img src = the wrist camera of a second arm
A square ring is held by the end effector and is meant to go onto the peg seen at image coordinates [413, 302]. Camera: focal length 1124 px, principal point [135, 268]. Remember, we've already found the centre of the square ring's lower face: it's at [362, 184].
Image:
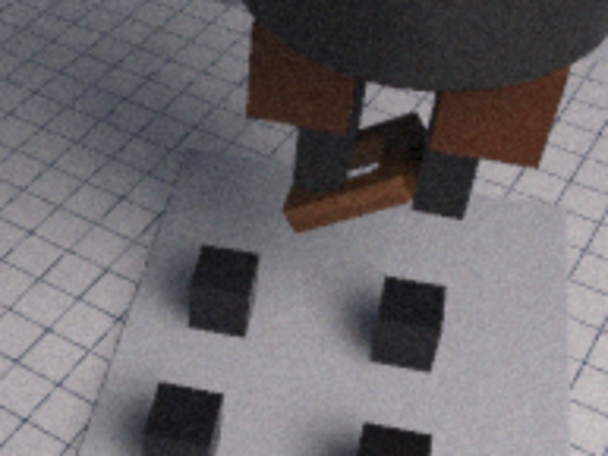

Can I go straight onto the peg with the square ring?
No. Tilt the square ring's rear end 33° to the right and 7° nearer to the camera, pivoting on its bottom. Twist it 2° anticlockwise, as seen from its rear end. Shift the square ring 16.7 mm to the right and 5.3 mm nearer to the camera. Then push it straight on.
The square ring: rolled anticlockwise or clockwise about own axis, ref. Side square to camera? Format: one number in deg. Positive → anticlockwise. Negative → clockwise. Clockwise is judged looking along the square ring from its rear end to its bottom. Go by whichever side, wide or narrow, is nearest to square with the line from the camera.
-23
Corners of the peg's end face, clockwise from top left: [385, 275], [446, 286], [442, 330], [378, 318]
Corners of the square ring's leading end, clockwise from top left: [319, 168], [430, 133], [412, 202], [293, 235]
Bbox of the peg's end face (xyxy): [378, 275, 446, 330]
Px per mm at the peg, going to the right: 4.3
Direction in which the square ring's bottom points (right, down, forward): [0.50, 0.76, 0.41]
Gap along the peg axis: 28.9 mm
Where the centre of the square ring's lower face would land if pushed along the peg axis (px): [346, 273]
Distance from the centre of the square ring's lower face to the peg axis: 17.6 mm
